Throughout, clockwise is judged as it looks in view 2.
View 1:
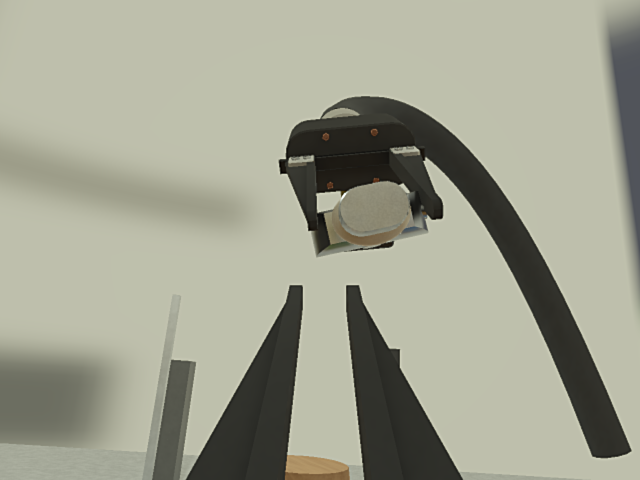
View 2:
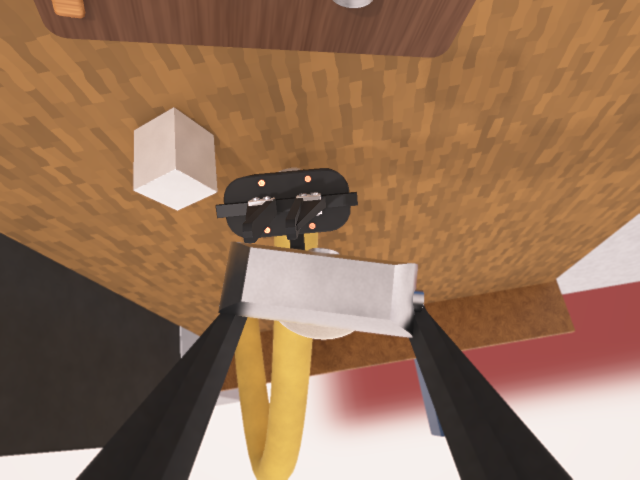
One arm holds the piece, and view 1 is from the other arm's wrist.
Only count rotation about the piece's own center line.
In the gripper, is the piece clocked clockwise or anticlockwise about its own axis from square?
clockwise
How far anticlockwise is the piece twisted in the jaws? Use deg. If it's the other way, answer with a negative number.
-7.2
